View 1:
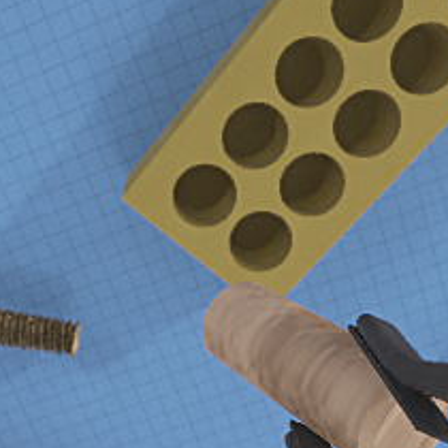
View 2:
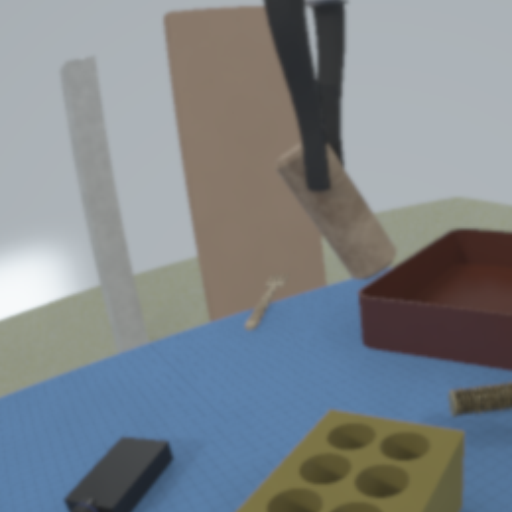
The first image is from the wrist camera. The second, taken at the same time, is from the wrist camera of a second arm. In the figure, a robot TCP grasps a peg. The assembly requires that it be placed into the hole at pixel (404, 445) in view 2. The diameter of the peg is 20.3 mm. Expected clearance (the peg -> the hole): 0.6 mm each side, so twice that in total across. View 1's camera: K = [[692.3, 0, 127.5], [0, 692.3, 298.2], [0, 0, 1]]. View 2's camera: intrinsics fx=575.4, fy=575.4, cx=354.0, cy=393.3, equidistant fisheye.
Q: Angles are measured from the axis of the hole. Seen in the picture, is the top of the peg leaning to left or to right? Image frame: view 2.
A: left
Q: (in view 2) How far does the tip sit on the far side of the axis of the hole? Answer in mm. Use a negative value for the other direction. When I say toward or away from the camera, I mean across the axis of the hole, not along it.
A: 13
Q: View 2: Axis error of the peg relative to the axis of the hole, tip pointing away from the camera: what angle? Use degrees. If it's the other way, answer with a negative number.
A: 7
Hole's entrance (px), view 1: (204, 196)
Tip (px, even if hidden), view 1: (234, 319)
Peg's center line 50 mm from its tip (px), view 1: (391, 418)
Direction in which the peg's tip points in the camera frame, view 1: [-0.43, -0.33, 0.84]
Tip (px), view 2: (376, 266)
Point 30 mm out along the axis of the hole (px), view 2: (401, 382)
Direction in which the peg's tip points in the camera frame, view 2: [0.53, 0.69, 0.48]
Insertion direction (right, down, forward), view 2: [0.08, 0.87, 0.48]
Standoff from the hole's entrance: 74 mm
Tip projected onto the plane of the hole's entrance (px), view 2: (387, 429)
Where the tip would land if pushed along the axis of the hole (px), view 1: (212, 239)
